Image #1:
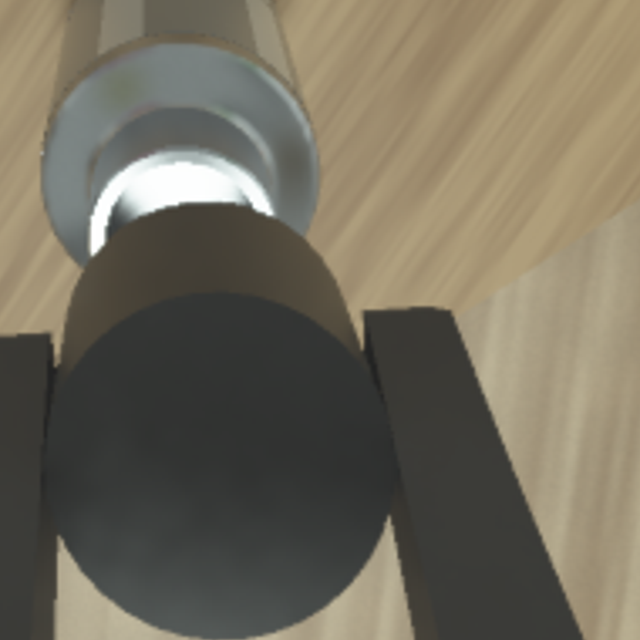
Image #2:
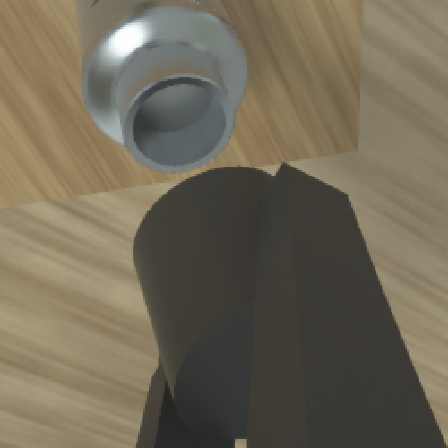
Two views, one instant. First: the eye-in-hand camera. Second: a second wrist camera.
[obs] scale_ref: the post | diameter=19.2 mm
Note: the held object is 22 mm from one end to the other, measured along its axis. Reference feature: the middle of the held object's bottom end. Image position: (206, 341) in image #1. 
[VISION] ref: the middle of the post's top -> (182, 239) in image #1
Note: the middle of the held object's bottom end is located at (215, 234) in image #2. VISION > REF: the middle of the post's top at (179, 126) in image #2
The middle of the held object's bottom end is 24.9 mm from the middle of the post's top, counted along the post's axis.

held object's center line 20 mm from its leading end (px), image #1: (217, 450)
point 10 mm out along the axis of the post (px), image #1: (185, 286)
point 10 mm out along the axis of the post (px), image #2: (189, 159)
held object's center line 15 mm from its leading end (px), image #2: (251, 317)
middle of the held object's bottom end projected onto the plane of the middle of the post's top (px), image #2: (187, 138)
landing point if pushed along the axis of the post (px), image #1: (197, 215)
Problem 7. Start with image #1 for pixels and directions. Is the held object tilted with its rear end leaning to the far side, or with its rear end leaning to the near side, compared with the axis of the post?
near side
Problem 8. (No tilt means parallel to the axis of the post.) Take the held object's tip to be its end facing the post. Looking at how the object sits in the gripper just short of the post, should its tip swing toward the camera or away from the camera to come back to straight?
Its tip should swing 7° toward the camera.
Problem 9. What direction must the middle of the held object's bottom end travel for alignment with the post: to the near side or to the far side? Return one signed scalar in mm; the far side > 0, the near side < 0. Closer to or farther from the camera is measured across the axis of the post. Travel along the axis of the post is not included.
2.4
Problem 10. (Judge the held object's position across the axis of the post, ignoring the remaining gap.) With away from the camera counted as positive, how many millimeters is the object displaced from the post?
-2.4 mm
